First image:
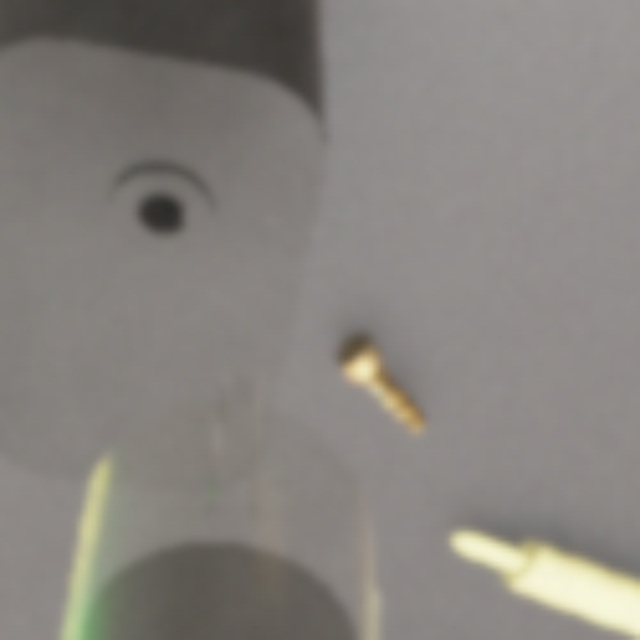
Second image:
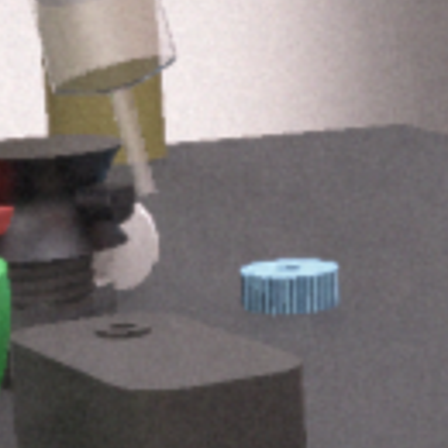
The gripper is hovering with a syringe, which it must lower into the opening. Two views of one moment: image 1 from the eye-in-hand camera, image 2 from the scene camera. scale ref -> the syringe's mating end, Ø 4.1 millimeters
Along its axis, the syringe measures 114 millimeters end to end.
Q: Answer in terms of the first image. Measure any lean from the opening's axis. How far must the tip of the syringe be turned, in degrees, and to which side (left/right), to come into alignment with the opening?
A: 3 degrees, left

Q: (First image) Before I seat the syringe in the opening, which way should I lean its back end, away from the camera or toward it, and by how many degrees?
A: Away from the camera, by 19 degrees.

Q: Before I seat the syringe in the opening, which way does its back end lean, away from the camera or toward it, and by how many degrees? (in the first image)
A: Toward the camera, by 19 degrees.

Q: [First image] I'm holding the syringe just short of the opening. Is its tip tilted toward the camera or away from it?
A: Away from the camera.

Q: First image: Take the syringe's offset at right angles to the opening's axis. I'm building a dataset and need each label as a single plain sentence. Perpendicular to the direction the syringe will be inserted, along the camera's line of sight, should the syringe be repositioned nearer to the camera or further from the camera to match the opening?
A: It should be repositioned further from the camera.

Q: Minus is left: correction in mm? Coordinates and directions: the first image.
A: -7.6 mm

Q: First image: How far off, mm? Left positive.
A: -7.6 mm

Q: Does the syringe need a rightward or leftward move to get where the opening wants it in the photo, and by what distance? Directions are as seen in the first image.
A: Leftward, 7.6 mm
